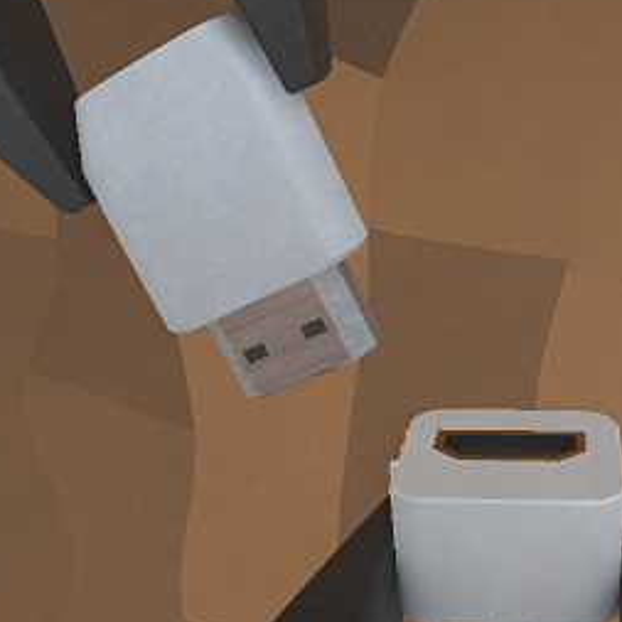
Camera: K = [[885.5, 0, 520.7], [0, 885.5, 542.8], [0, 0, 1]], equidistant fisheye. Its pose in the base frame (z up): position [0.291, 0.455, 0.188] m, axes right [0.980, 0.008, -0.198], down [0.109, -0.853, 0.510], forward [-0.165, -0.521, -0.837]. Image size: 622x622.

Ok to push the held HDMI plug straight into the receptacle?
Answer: Not yet. Tilt the held HDMI plug's rear end 21.4° right, pivoting on its leading end. Move the held HDMI plug 19.5 mm right and 9.8 mm farther from the camera. Then slide it straight in.

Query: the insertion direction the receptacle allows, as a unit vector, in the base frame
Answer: [0.00, -1.00, -0.03]

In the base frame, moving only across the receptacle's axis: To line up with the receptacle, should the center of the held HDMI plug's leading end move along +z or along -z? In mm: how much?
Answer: 15.5 mm -z

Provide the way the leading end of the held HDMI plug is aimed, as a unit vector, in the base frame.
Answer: [0.36, -0.93, -0.12]

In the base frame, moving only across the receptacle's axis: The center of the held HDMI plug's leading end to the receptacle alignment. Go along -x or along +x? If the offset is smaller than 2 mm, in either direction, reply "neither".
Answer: +x
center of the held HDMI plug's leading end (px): (312, 371)
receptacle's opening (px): (509, 445)
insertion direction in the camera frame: [0.00, 0.84, 0.55]
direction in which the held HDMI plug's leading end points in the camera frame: [0.37, 0.77, 0.52]
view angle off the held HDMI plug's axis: 74.5°
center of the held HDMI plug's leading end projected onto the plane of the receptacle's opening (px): (327, 501)
